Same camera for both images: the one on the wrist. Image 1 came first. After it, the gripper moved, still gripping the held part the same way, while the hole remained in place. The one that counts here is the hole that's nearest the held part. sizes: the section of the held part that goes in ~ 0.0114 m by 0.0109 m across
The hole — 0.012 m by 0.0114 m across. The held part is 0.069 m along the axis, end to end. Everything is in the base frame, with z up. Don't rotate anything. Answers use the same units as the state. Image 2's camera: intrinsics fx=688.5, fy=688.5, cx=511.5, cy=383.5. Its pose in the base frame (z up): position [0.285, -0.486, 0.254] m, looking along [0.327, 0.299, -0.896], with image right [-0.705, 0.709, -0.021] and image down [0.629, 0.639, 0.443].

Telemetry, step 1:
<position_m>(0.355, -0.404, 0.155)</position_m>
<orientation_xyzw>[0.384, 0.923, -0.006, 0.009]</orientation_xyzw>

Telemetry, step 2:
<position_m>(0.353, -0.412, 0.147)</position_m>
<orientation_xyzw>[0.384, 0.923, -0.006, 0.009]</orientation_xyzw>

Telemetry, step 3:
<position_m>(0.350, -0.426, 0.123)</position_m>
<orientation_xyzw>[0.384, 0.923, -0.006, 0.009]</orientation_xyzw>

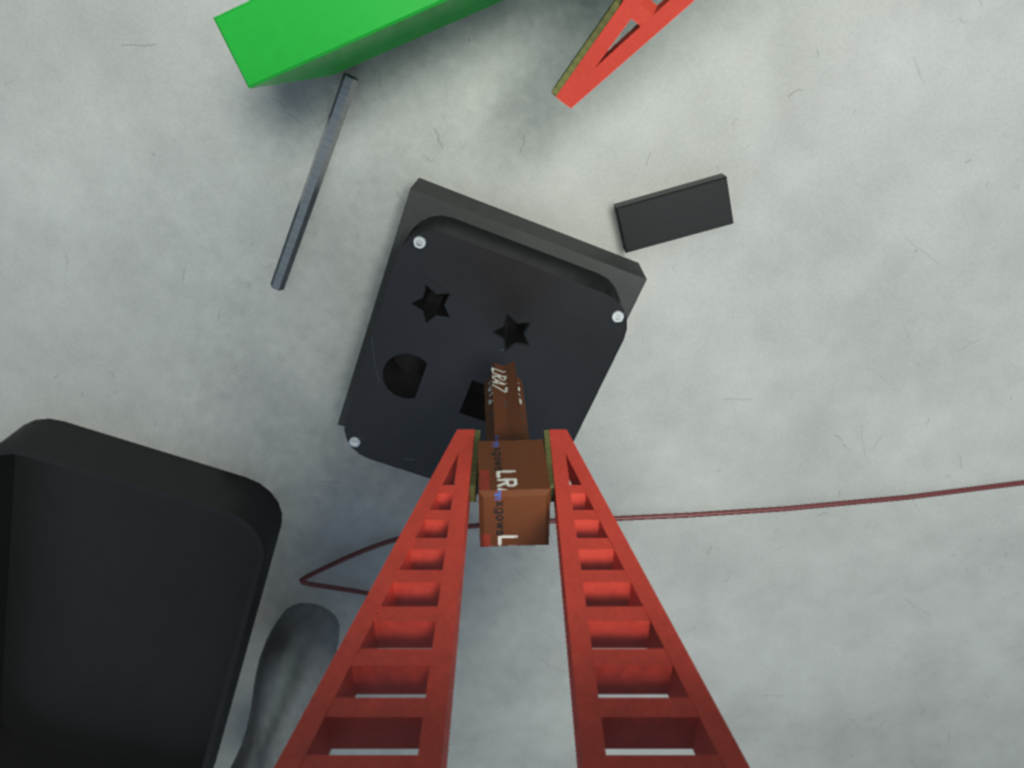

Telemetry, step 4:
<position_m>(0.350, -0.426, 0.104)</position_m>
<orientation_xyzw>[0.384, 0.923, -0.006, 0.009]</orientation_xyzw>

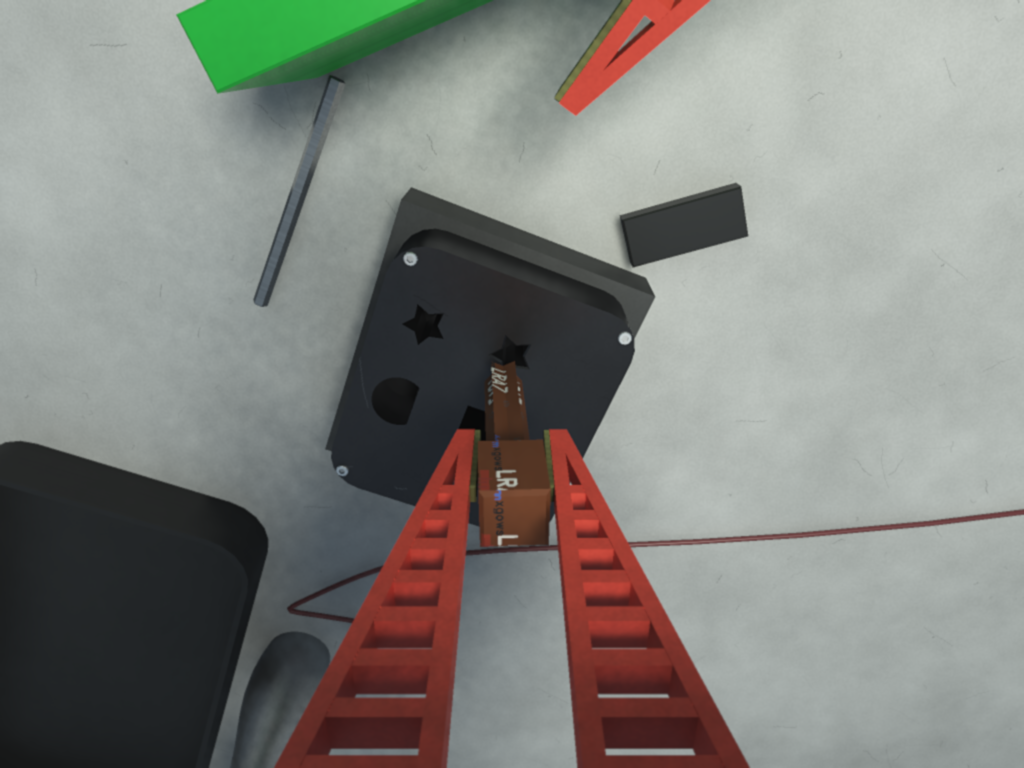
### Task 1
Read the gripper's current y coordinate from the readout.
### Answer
-0.426
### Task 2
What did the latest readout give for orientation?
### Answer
[0.384, 0.923, -0.006, 0.009]
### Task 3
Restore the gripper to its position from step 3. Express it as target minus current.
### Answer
(0.000, 0.000, 0.019)
